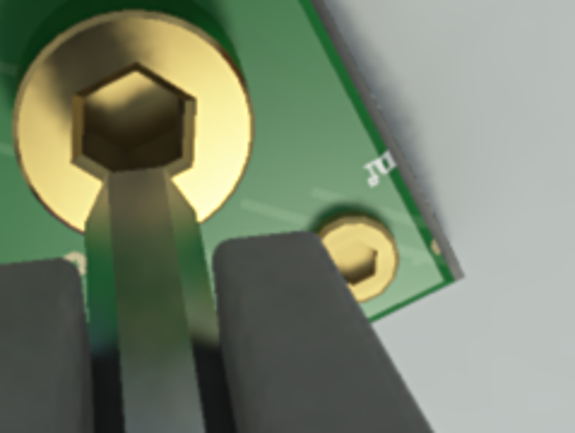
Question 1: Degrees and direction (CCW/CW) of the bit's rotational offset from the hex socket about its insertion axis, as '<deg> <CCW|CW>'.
21 CW

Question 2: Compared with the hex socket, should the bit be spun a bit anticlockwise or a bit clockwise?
anticlockwise

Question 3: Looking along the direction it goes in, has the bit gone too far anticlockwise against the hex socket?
No

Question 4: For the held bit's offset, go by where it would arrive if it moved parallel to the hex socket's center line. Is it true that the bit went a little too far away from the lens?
Yes
